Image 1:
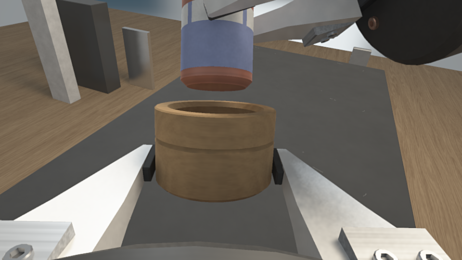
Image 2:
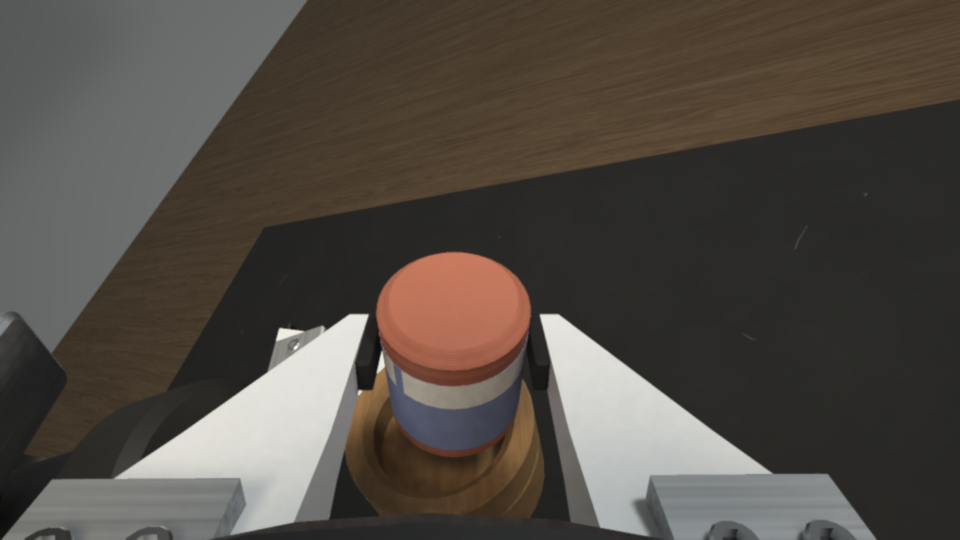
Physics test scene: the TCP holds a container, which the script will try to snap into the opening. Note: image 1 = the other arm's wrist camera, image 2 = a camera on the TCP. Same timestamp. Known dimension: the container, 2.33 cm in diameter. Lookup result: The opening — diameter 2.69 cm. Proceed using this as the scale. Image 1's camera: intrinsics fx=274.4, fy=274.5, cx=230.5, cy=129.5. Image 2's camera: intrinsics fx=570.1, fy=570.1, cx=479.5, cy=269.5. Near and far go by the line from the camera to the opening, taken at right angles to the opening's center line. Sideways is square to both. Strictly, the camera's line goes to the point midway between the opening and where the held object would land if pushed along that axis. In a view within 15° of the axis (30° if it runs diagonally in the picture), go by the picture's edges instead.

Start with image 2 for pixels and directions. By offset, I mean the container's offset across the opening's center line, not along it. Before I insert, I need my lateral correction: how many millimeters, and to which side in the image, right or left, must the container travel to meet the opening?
4.5 mm, left

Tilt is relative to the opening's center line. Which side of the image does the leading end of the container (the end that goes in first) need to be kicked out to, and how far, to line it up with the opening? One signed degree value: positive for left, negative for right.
-10°

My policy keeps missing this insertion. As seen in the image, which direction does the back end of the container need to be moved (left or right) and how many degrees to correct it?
Left, 10 degrees

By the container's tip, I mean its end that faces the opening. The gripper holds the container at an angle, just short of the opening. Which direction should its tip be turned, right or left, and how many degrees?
Right, 10 degrees
